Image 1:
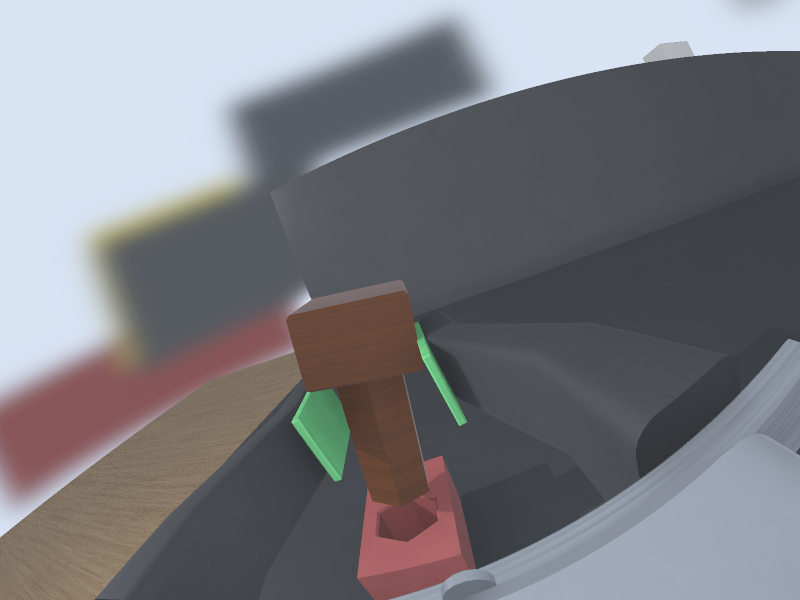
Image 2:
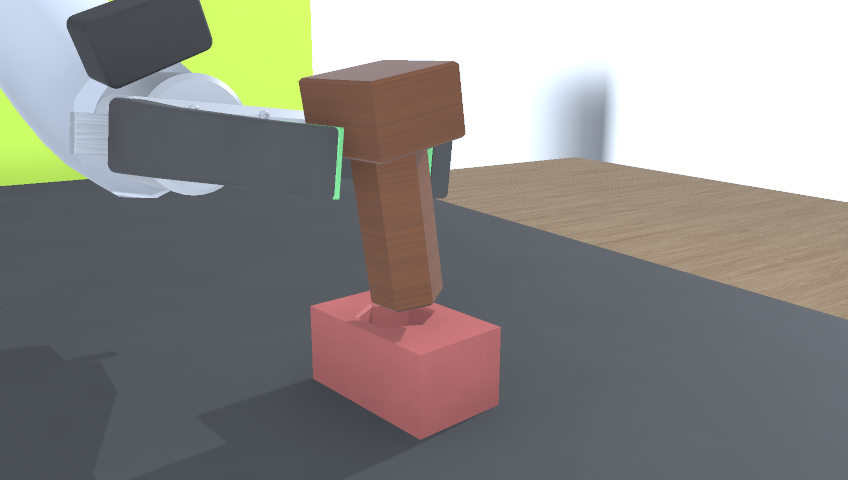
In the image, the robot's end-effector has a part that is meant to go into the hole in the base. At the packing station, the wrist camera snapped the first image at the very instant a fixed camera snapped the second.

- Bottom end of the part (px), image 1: [400, 488]
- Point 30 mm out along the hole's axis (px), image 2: [395, 237]
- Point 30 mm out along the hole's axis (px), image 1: [378, 462]
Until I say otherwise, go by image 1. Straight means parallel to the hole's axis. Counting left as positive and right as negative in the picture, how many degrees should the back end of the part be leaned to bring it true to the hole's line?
9°
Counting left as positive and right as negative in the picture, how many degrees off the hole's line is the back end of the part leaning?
-9°
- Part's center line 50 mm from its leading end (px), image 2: [390, 166]
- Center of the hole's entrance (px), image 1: [406, 515]
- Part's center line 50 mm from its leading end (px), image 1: [372, 383]
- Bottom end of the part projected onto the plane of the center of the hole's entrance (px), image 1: [408, 502]
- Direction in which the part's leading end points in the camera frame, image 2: [0.11, 0.93, 0.35]
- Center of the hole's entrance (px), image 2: [395, 313]
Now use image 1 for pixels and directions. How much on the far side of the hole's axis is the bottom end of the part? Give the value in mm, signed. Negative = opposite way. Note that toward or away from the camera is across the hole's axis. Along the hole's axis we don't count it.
7.7
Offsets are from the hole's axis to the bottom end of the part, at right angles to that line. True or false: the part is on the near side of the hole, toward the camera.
False
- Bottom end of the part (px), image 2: [407, 297]
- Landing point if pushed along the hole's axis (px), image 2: [408, 319]
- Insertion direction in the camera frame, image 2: [0.00, 0.97, 0.24]
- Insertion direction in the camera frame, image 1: [0.36, 0.92, 0.15]
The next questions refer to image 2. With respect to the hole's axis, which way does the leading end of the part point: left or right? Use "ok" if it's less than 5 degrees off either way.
Right
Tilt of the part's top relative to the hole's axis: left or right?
Left
